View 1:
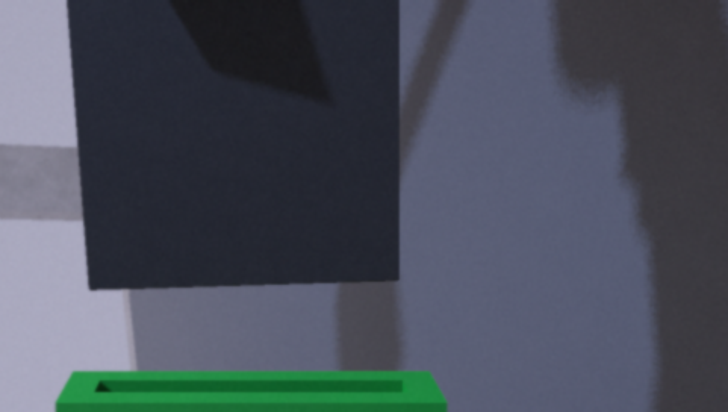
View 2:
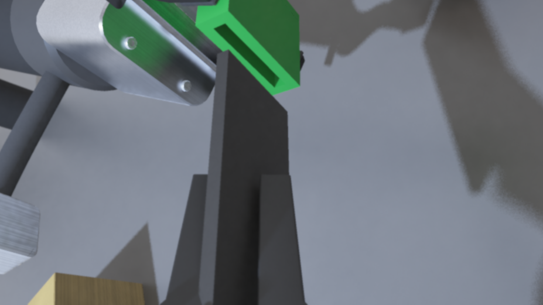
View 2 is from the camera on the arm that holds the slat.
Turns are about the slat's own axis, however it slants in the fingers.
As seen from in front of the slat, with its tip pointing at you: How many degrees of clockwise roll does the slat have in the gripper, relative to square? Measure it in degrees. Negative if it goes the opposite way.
30.2
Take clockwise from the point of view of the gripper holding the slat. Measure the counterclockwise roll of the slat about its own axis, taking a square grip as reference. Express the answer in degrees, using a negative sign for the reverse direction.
30.2
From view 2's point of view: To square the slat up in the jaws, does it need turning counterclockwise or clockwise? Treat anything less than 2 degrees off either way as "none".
Clockwise
